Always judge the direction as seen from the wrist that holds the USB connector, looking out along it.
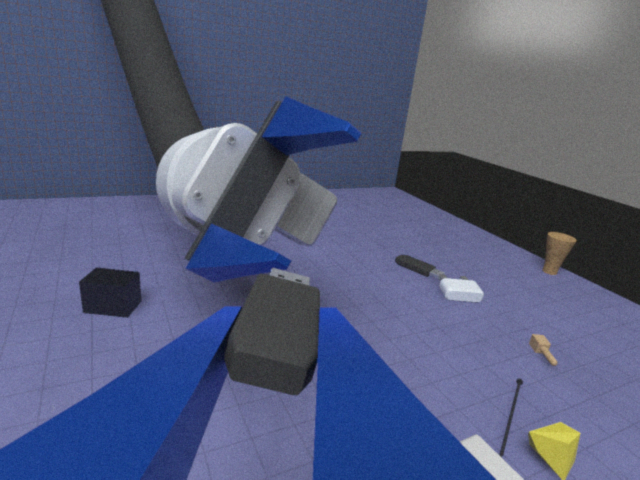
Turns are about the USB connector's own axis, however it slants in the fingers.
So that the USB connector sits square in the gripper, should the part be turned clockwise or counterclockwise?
counterclockwise
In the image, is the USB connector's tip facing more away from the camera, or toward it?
away
